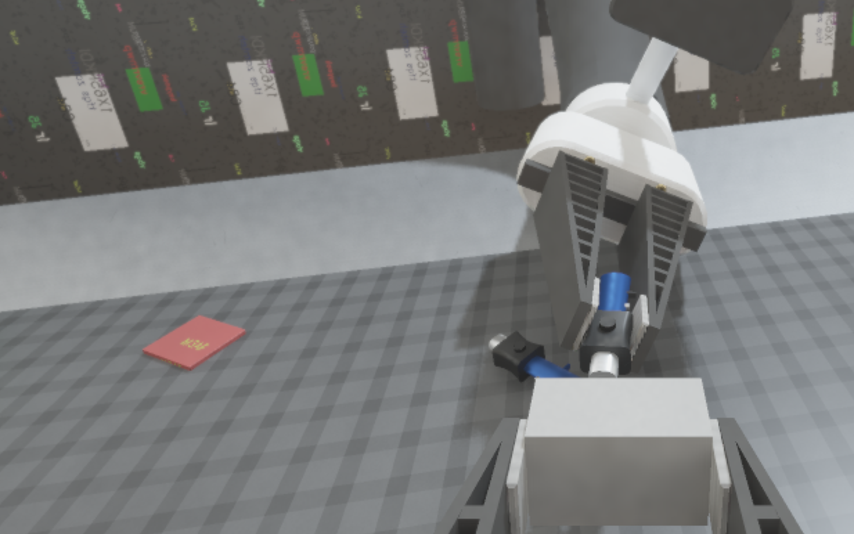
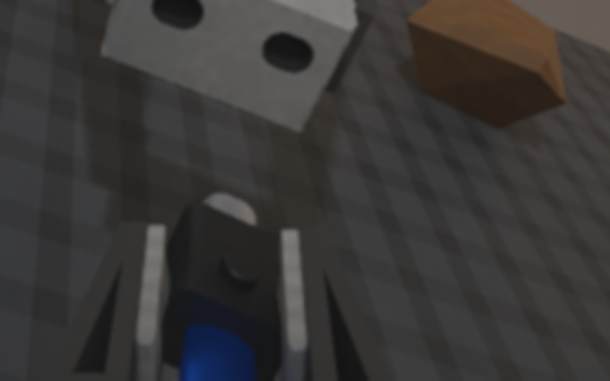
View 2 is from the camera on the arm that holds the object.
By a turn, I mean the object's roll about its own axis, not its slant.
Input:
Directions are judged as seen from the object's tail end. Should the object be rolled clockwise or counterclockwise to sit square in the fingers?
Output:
counterclockwise
